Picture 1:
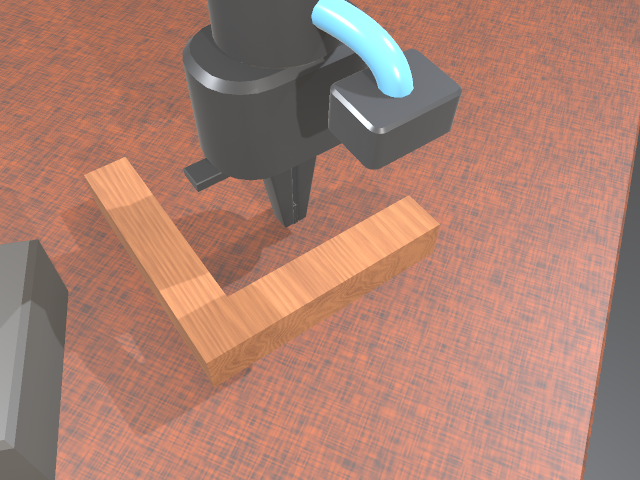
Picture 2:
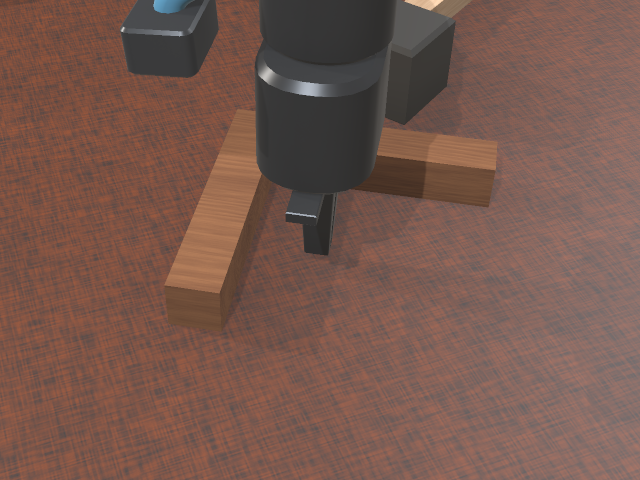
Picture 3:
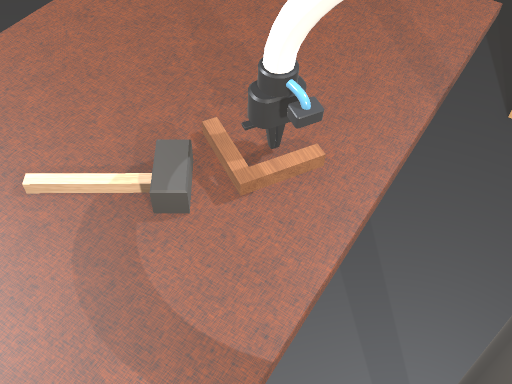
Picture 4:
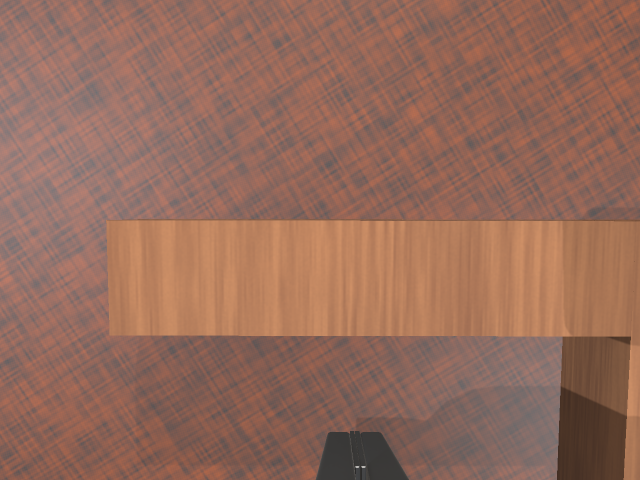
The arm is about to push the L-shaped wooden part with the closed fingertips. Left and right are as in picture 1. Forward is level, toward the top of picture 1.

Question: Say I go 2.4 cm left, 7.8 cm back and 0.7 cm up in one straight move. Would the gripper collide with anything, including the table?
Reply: Yes.
